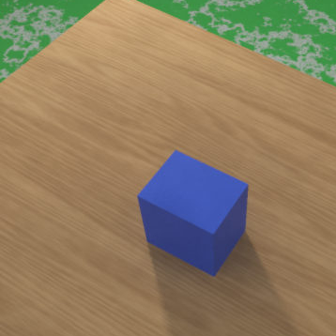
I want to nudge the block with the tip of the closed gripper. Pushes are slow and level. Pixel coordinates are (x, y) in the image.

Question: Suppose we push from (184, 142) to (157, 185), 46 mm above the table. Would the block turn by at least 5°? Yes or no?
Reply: Yes
